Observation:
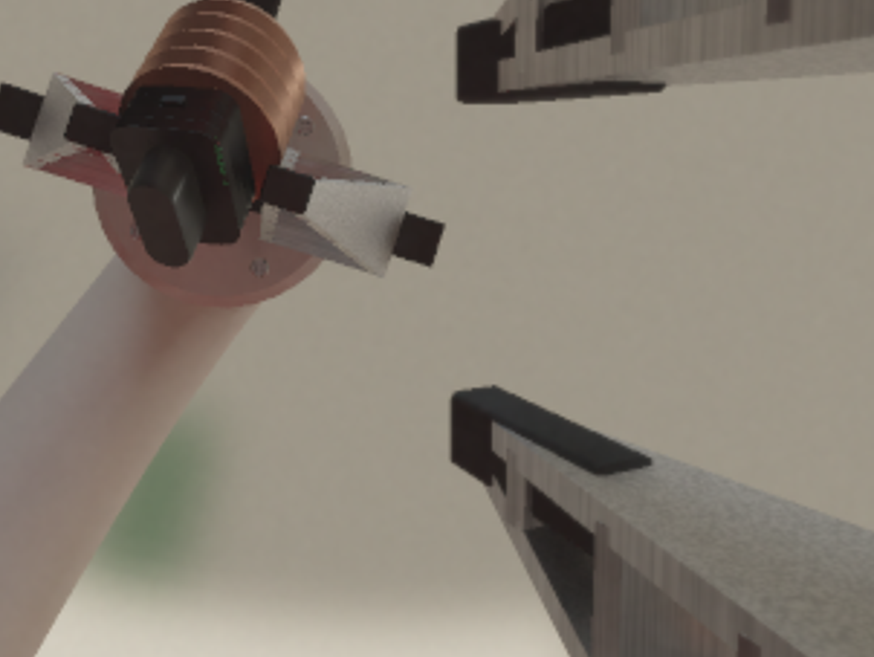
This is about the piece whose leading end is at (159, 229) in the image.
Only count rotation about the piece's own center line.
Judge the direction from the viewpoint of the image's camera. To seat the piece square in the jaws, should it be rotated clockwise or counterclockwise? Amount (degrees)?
Clockwise, 19°
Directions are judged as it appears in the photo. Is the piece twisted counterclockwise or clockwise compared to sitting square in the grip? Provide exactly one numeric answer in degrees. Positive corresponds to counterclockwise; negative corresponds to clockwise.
19
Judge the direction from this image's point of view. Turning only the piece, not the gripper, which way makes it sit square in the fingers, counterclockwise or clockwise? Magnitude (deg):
Clockwise, 19°
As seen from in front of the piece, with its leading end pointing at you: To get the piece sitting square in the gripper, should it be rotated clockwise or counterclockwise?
Clockwise
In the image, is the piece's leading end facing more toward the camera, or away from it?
Toward
